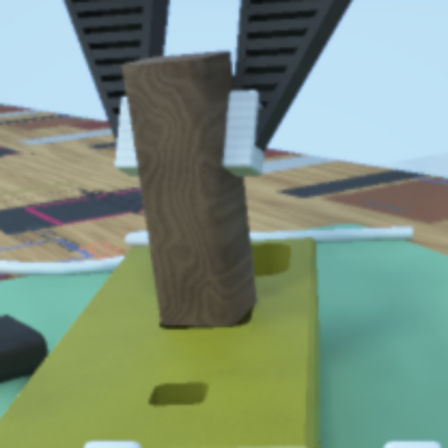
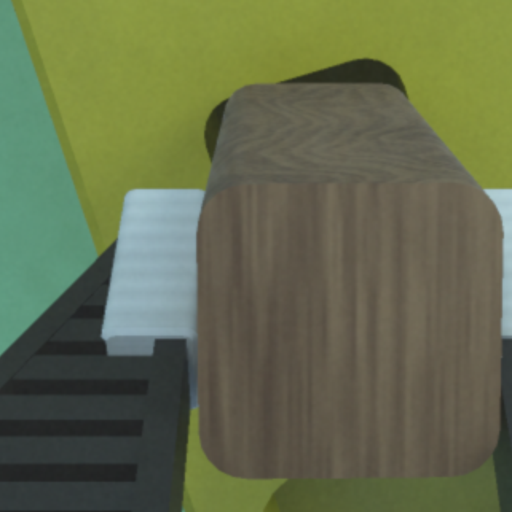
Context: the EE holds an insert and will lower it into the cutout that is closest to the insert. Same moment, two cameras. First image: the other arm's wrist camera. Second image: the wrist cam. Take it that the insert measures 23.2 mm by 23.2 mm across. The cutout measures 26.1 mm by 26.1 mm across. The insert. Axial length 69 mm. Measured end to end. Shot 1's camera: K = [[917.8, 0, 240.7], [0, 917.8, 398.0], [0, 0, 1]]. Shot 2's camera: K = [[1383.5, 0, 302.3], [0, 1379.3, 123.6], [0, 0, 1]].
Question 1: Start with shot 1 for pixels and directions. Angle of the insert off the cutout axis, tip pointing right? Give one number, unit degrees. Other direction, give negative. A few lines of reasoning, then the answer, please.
Tip at x=209, y=311
50 mm back along its center line: x=186, y=133
If it were straight, that would be at x=193, y=132
The difference has a component of 6.6 px left
At about 3.75 px/mm, that's 6.6 / 3.75 = 1.8 mm
Its tail end leans asin(1.8 / 50) = 2° that way, so its tip points right
Answer: 2
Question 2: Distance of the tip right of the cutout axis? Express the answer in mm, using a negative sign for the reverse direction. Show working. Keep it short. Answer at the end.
Tip at x=209, y=311, cutout at x=207, y=313
Gap along the axis ≈ 0.7 mm
Pushed straight in, it lands at x=209, y=314
Its miss has a component of 2.0 px right
Scale that way ≈ 3.46 px/mm
Offset = 2.0 / 3.46 = 0.6 mm
Answer: 0.6
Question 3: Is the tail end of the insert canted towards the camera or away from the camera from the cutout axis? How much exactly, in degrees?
1 degree towards
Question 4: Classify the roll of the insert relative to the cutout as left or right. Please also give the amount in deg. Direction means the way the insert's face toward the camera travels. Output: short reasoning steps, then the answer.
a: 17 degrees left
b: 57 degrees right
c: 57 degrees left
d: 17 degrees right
Across its tip, its midline runs from x=173, y=310 to x=246, y=312
Matched to the cutout, that would run from x=170, y=314 to x=249, y=308
So it's rolled about 17° left
Answer: a
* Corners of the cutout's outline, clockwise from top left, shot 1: x=169, y=302, x=255, y=298, x=249, y=326, x=155, y=330
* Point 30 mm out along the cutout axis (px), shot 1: x=198, y=210
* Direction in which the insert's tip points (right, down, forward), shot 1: [0.11, 0.91, 0.41]
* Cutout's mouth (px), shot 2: x=323, y=175
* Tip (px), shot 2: x=317, y=175
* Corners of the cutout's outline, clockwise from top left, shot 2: x=193, y=107, x=393, y=47, x=451, y=242, x=255, y=299
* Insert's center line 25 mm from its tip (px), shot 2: x=325, y=215
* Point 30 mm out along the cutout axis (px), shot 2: x=327, y=233
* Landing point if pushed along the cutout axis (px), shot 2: x=317, y=173
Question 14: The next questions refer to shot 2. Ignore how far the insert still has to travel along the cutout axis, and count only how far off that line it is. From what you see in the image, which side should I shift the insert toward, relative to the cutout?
The right
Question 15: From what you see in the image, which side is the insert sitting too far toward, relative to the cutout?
The left
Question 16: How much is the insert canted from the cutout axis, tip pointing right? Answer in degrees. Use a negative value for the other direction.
-1
